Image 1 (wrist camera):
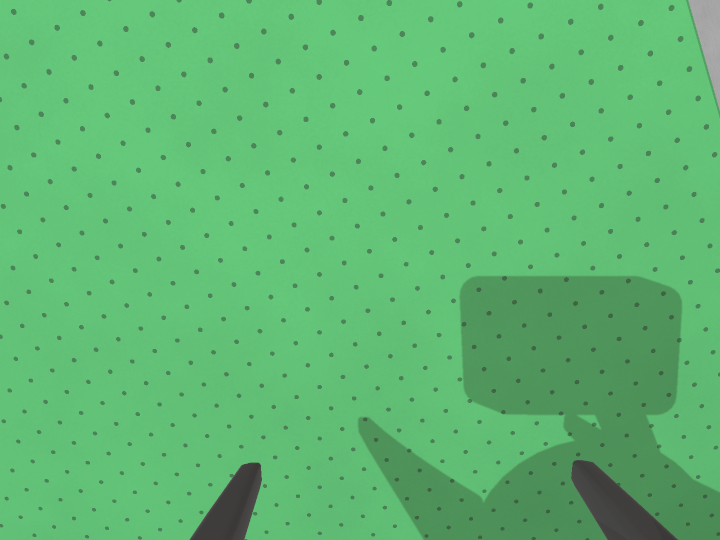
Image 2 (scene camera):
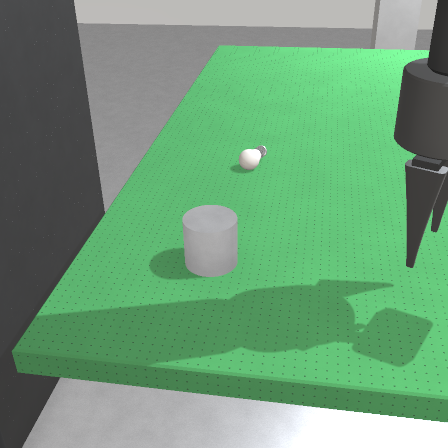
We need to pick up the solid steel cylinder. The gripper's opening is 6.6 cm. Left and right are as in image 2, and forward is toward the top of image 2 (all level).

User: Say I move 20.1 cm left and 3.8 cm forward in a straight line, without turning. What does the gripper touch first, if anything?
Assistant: Nothing
